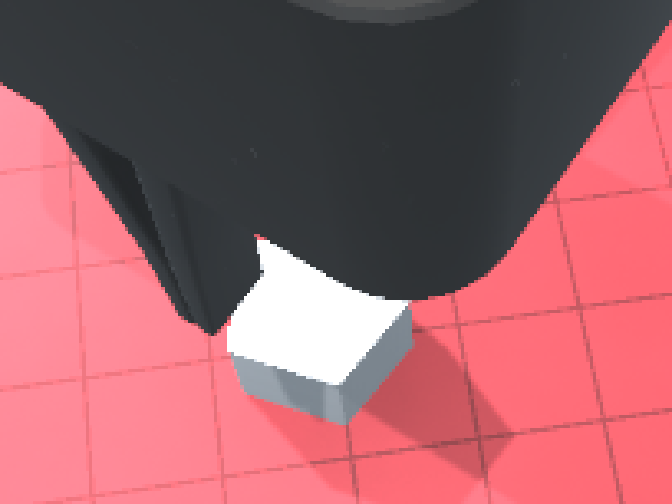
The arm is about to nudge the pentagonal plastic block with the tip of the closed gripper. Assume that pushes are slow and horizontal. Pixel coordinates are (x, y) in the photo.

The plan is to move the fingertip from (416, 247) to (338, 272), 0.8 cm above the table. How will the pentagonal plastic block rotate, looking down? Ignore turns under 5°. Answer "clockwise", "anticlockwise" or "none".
anticlockwise
